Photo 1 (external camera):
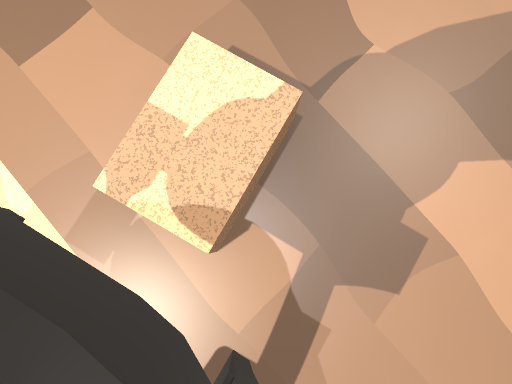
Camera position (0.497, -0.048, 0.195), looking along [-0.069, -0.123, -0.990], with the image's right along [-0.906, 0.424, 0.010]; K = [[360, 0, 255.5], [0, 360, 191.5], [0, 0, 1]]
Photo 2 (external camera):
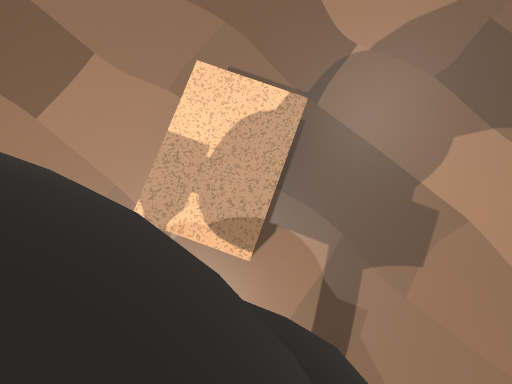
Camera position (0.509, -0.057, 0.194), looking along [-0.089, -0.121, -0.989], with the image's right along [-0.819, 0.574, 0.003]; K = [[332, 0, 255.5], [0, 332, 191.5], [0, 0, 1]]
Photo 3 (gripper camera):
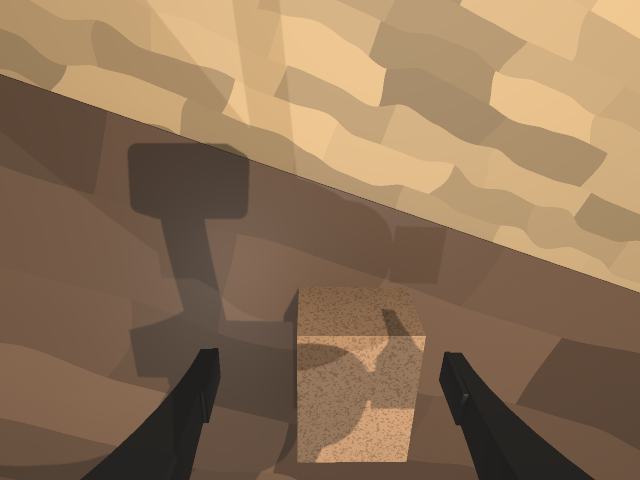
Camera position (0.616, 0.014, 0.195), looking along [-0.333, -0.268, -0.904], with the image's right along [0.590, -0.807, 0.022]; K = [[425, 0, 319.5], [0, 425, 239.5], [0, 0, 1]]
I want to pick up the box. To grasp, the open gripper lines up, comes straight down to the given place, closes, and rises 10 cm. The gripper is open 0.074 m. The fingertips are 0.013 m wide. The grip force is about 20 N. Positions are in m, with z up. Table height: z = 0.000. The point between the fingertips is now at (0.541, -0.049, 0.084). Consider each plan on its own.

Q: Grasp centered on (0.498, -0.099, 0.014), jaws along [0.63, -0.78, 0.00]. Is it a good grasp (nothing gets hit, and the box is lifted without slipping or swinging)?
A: Yes.

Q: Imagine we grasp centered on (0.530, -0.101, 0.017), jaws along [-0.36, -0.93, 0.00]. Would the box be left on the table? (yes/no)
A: yes

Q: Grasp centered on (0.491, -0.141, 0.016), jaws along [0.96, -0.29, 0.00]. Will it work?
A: No

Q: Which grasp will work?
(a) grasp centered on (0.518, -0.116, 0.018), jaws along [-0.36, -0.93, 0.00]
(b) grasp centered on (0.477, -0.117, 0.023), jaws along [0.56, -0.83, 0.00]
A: (b)

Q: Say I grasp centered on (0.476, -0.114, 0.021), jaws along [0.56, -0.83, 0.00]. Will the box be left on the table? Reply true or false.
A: false

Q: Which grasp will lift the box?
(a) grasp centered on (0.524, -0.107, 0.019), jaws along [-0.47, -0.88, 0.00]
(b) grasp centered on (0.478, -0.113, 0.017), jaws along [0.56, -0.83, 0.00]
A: (b)

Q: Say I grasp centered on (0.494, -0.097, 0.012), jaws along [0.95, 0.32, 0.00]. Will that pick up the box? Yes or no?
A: No

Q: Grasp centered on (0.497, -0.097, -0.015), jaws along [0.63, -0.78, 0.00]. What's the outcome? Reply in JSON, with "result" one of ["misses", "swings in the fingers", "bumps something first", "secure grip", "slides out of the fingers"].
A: {"result": "bumps something first"}

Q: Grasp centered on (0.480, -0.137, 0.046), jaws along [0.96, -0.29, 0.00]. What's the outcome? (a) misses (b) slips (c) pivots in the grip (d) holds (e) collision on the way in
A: a

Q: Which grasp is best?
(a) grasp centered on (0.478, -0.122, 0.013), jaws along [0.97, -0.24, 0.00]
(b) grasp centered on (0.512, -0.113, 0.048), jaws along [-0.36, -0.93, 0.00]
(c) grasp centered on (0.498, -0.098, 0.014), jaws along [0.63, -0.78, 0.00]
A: (c)
